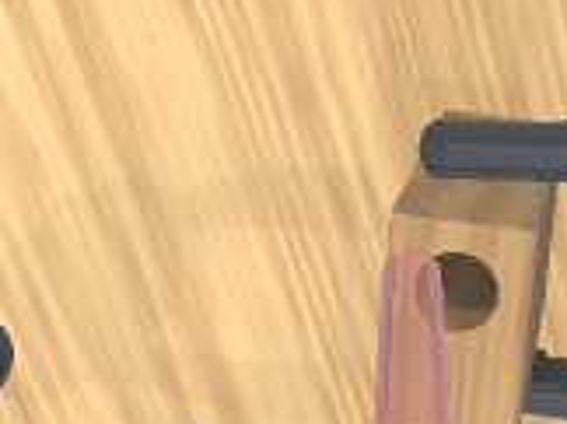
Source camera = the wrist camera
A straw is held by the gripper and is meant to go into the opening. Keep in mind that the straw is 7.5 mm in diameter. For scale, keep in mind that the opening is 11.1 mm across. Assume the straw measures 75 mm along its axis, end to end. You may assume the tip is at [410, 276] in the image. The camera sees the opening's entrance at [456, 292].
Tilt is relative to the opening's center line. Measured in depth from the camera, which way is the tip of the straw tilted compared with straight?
Away from the camera
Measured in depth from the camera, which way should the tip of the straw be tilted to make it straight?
Toward the camera
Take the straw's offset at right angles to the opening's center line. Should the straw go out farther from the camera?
Yes
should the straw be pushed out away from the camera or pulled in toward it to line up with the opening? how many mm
pushed out away from the camera, 2.9 mm
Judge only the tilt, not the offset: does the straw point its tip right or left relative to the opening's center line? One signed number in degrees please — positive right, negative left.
-8
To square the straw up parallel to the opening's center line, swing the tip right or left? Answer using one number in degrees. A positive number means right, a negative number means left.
8
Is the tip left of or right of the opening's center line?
Left
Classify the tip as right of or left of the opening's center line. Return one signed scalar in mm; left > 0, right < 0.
6.1
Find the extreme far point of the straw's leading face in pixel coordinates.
[401, 303]
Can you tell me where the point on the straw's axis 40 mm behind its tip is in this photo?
[411, 407]
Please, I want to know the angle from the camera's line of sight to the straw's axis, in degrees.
19°
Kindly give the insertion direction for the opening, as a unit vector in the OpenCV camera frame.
[0.17, -0.26, 0.95]
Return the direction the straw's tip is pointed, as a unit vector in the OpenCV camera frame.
[0.01, -0.22, 0.98]
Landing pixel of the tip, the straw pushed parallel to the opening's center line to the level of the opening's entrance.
[420, 255]
